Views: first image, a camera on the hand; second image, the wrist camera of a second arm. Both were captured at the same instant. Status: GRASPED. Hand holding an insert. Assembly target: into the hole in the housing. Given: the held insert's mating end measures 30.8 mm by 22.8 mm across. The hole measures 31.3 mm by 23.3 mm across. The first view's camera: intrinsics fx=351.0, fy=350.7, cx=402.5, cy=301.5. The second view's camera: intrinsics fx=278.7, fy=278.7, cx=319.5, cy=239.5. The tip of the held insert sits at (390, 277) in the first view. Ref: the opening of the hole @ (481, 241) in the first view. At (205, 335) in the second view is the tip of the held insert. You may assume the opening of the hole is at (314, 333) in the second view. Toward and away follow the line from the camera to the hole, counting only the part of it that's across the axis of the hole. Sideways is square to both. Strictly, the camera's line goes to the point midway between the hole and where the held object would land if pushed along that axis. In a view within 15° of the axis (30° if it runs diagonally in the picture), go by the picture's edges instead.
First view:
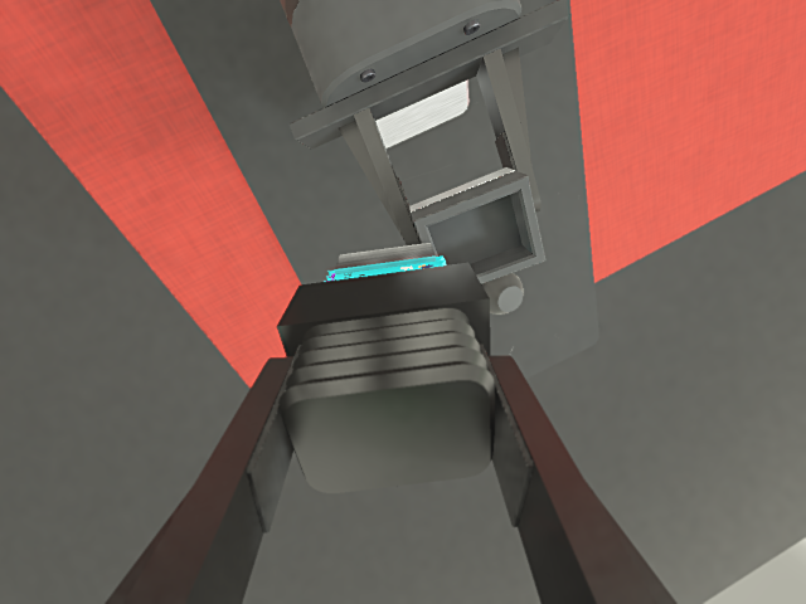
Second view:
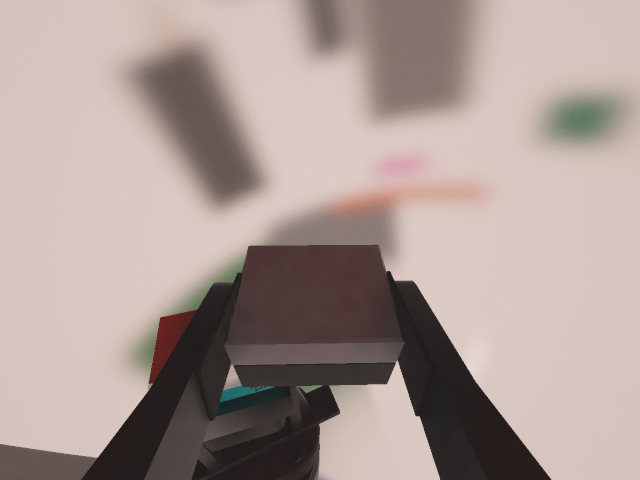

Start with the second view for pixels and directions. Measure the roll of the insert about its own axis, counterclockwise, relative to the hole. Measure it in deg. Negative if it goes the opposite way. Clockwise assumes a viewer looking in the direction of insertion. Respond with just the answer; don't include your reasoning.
-14
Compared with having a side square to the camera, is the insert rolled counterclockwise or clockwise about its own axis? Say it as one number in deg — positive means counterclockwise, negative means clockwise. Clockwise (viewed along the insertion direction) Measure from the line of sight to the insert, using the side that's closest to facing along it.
23
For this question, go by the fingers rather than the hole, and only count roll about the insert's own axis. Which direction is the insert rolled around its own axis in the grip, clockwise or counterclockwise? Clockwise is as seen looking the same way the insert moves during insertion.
counterclockwise
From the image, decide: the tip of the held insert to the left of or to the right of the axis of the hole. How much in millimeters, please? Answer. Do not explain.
31.9 mm left
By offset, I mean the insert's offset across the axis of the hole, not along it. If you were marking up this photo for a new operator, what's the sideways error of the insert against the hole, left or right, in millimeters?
Left, 31.9 mm
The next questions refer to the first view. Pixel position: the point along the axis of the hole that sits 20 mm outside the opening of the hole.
(497, 262)
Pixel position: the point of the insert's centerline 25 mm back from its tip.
(390, 311)
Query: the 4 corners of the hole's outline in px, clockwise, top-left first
(427, 227), (519, 191), (533, 255), (449, 286)
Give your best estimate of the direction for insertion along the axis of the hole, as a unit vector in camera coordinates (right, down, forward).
[-0.03, -0.45, 0.89]
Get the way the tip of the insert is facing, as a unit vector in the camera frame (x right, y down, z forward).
[-0.04, -0.45, 0.89]
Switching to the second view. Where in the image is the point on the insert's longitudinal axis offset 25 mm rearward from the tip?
(223, 370)
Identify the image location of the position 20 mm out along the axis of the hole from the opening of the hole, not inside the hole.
(315, 362)
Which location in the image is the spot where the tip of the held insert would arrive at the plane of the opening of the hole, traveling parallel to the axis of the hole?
(204, 334)
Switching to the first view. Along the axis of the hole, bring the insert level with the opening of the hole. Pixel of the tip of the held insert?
(390, 277)
